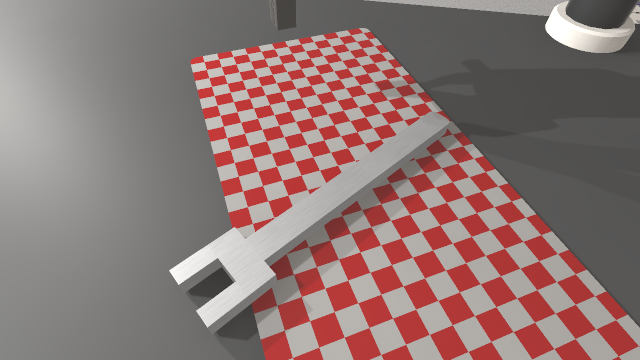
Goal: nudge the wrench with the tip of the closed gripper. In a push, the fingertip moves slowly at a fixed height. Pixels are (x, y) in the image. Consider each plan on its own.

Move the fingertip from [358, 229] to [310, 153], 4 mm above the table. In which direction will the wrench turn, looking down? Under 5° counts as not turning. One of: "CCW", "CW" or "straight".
CCW

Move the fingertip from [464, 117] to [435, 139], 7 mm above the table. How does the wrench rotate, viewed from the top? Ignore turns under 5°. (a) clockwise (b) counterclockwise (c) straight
c

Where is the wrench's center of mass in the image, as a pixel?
[328, 201]
